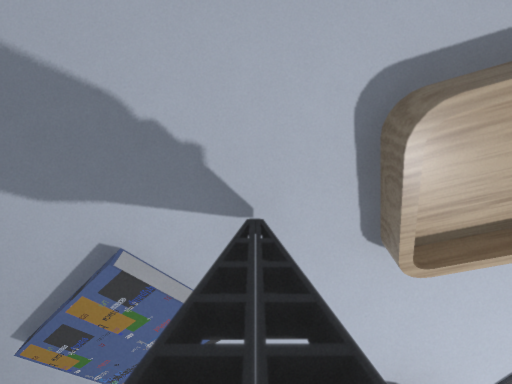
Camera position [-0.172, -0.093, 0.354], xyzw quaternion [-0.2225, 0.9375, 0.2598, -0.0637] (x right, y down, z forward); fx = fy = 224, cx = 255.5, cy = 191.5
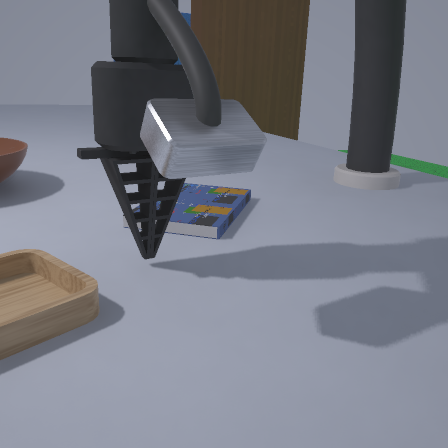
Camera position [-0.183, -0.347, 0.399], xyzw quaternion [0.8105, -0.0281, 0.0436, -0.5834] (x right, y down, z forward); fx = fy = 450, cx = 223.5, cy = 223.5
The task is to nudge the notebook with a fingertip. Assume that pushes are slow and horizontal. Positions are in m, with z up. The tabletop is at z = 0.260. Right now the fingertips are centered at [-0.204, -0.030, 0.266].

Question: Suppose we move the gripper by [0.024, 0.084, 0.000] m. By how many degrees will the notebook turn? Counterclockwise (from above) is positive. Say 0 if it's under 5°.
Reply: 0

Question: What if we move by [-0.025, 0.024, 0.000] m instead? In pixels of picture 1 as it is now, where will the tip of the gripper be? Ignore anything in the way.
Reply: [274, 268]
